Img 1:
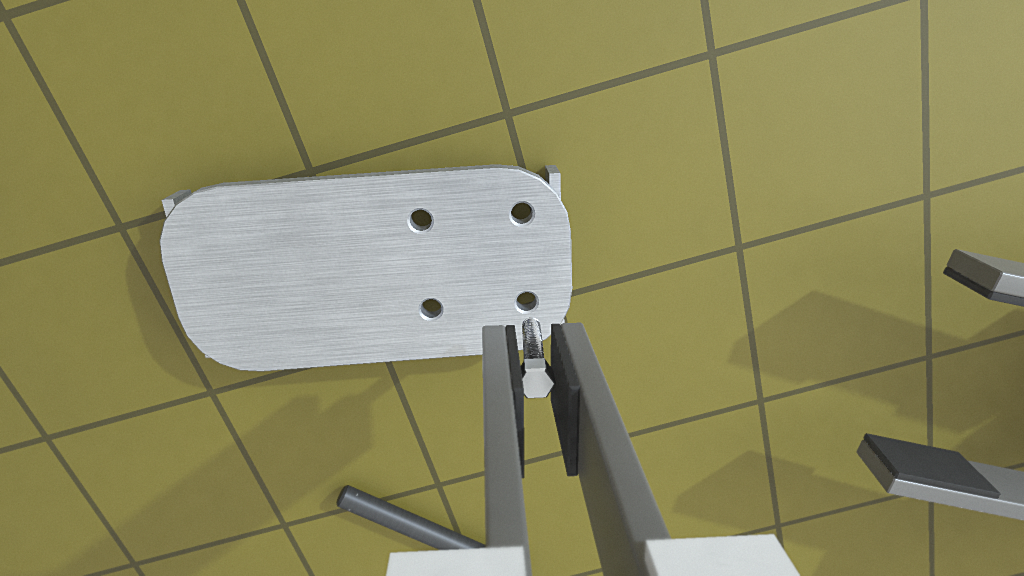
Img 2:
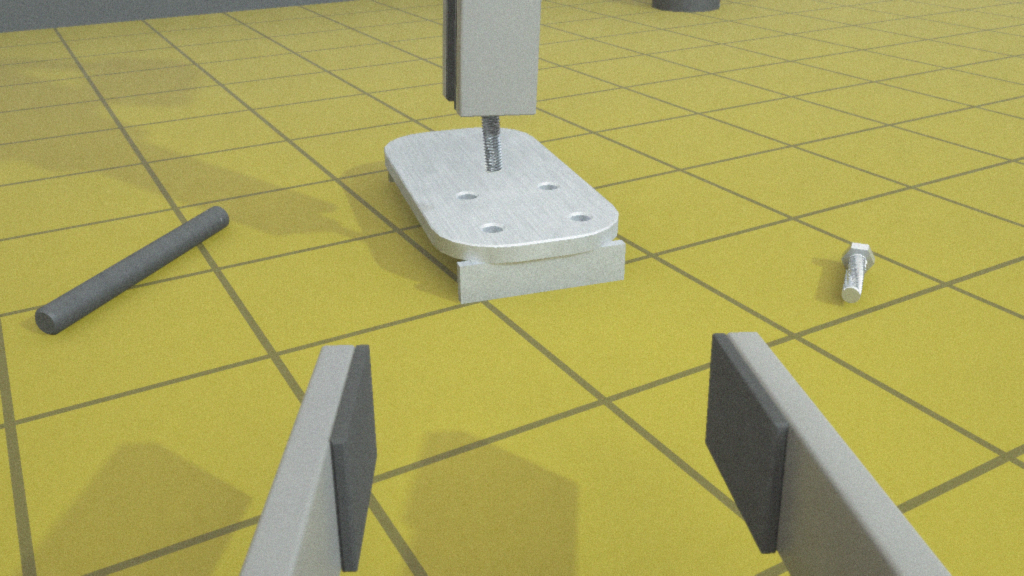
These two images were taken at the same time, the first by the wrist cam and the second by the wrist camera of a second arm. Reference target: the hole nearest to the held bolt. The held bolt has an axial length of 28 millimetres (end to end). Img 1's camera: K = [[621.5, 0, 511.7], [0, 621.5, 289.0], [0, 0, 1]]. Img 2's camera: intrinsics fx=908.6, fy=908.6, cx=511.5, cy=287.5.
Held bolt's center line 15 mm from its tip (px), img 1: (533, 354)
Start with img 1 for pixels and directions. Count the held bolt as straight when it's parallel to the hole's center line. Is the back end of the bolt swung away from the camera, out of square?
Yes
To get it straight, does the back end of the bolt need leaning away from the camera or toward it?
Toward the camera
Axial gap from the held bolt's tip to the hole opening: 16.7 mm
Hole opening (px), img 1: (526, 302)
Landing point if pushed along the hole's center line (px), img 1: (526, 300)
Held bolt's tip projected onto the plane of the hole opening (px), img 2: (494, 227)
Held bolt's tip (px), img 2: (493, 170)
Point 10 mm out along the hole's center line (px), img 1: (529, 317)
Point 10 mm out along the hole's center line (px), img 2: (491, 194)
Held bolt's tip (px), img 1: (531, 325)
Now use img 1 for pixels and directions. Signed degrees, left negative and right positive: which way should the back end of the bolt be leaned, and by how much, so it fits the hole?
+2.7°
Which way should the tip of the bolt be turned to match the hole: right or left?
Left
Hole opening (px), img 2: (492, 227)
